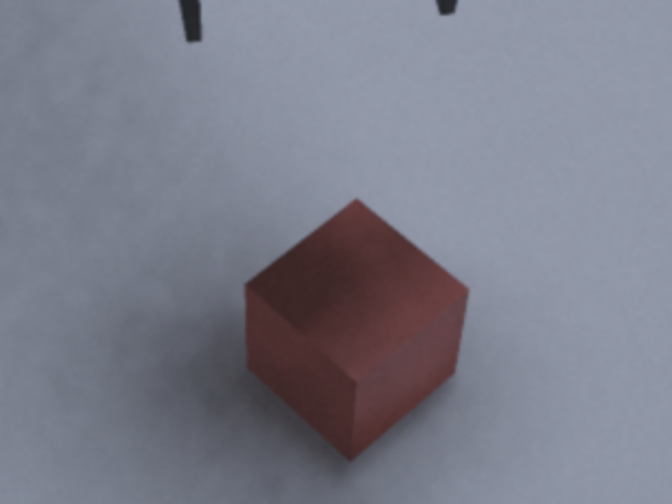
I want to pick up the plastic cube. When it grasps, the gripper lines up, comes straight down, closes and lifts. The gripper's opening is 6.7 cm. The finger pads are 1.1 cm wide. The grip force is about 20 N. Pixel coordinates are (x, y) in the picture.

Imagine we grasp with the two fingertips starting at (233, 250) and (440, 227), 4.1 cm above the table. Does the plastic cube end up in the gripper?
No
